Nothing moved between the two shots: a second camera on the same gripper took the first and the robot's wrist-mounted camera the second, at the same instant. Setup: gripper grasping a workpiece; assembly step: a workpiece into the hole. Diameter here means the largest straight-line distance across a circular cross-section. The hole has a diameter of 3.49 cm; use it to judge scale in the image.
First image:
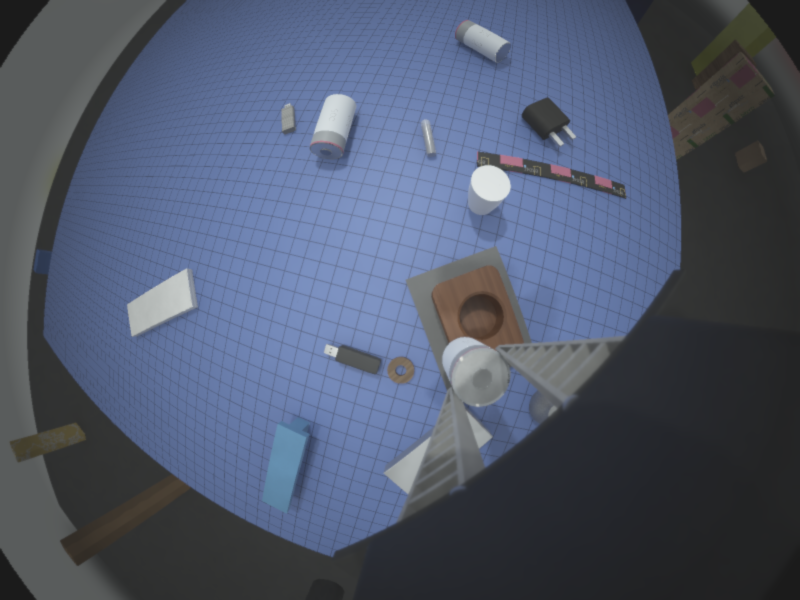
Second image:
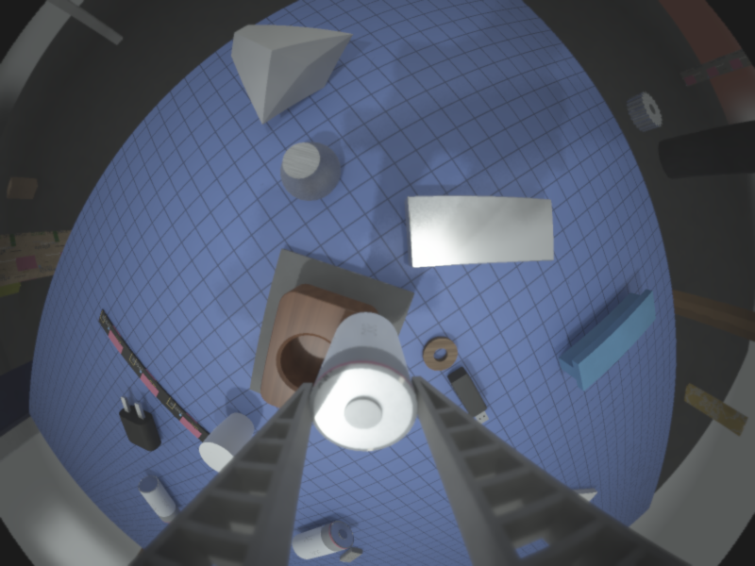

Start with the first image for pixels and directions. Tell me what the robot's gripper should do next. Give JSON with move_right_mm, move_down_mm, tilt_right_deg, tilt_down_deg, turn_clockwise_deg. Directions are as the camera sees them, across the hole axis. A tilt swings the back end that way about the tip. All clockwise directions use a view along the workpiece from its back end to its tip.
{"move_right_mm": 14.2, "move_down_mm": -31.3, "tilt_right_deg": -1, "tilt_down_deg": -1, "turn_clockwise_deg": 0}
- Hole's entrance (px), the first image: (482, 316)
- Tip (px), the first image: (464, 359)
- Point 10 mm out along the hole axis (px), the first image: (485, 317)
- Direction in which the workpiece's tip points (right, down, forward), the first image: [0.07, 0.01, 1.00]
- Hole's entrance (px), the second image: (309, 366)
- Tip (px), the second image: (366, 343)
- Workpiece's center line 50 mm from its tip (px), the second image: (363, 394)
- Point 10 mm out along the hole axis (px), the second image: (305, 375)
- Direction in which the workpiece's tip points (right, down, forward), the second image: [-0.02, -0.16, 0.99]
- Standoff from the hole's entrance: 3.0 mm
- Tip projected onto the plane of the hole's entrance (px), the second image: (366, 341)
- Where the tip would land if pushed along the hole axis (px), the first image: (463, 358)
